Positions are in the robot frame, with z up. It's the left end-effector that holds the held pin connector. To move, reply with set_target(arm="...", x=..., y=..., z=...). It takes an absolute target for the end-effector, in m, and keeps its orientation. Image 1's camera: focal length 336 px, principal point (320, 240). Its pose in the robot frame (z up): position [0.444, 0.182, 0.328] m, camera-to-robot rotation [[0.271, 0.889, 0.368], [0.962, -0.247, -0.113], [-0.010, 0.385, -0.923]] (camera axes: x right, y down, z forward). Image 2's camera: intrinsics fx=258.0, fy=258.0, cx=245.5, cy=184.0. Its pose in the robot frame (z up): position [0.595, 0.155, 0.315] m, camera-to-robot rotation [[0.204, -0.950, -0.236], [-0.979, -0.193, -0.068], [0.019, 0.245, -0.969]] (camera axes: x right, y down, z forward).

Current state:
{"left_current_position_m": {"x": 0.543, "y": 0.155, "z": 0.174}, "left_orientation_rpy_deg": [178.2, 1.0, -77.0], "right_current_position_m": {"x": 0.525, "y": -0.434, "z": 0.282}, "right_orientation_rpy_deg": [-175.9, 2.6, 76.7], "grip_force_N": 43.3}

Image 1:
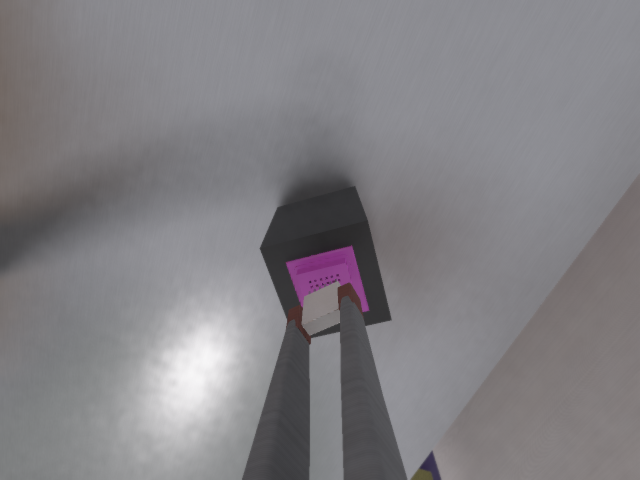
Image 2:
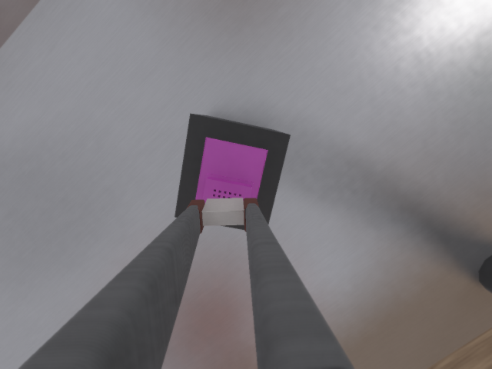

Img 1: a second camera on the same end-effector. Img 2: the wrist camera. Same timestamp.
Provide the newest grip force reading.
43.3 N
